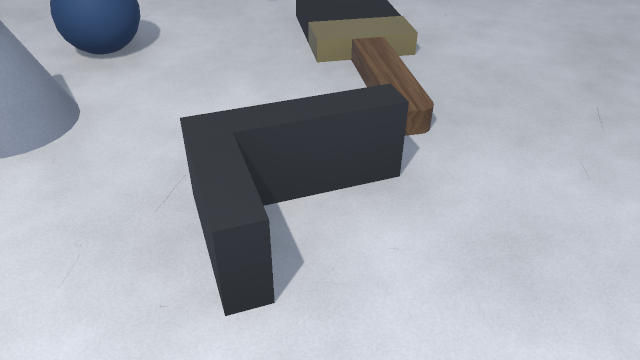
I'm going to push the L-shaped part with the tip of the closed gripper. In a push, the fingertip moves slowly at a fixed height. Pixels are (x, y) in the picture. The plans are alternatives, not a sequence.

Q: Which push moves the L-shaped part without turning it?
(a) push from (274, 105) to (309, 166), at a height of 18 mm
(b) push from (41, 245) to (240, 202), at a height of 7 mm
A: (b)

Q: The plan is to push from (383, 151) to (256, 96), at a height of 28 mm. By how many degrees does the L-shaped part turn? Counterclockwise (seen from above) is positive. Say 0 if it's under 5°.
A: 57

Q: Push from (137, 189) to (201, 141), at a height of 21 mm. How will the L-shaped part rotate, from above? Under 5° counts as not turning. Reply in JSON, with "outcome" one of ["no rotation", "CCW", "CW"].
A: {"outcome": "CW"}

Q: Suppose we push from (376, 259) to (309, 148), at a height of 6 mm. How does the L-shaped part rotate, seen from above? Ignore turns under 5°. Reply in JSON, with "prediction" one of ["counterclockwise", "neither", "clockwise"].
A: {"prediction": "counterclockwise"}

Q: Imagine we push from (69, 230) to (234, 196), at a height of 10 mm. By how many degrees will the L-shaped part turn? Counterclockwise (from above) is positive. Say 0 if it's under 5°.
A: 0

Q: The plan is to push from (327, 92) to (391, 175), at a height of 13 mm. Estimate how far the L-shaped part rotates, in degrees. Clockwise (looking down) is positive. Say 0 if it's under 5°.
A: 35

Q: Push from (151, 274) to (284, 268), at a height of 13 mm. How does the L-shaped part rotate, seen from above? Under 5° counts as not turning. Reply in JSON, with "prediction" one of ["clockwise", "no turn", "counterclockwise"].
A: {"prediction": "counterclockwise"}

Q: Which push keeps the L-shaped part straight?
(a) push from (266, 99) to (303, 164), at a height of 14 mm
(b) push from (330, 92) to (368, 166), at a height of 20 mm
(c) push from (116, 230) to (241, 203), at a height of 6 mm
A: (c)
